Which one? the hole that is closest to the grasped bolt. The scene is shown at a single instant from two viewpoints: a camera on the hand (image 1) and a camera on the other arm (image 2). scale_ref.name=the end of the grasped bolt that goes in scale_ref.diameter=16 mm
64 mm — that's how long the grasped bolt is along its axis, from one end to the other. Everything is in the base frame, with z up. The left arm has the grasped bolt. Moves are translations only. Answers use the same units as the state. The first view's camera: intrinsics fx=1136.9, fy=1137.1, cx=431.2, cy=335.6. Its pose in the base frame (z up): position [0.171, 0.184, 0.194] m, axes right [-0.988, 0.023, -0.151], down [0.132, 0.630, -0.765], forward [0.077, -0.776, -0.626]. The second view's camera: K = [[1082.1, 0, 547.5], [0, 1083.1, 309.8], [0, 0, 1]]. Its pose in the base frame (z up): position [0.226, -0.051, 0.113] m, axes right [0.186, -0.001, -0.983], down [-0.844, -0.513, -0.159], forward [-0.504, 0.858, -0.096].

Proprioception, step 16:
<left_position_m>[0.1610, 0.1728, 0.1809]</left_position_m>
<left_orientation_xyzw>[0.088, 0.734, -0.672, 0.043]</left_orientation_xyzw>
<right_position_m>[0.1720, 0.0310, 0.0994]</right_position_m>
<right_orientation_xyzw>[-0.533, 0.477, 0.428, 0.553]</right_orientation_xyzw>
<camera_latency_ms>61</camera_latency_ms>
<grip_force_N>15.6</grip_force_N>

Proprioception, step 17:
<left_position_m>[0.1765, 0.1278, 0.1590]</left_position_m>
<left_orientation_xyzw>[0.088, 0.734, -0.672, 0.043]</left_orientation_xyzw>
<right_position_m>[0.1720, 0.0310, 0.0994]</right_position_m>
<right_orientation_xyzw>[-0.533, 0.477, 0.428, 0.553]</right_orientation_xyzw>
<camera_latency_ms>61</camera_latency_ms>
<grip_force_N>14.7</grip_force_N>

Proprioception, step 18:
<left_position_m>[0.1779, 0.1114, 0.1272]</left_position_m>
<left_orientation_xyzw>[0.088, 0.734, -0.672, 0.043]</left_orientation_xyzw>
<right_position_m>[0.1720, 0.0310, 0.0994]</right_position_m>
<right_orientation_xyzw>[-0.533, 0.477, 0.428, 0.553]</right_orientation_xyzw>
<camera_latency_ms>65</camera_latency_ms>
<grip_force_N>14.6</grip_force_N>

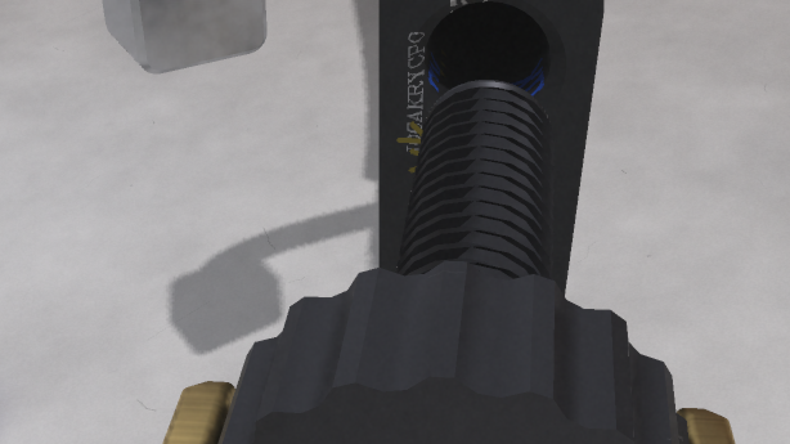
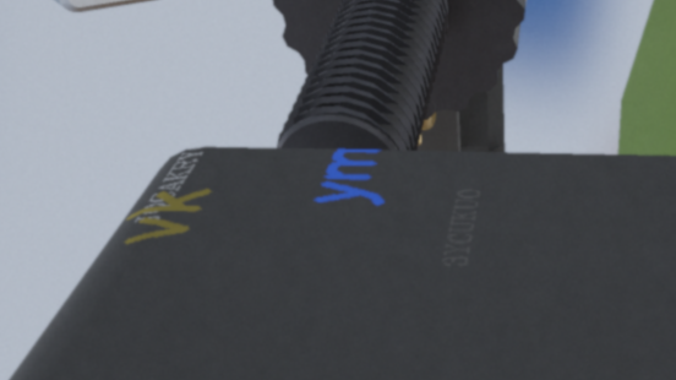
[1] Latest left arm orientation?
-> [0.088, 0.734, -0.672, 0.043]
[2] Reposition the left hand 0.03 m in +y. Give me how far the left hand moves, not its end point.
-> [0.0000, 0.0300, 0.0000]
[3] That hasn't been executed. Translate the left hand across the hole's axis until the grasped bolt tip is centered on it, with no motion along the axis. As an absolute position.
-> [0.1784, 0.1113, 0.1246]
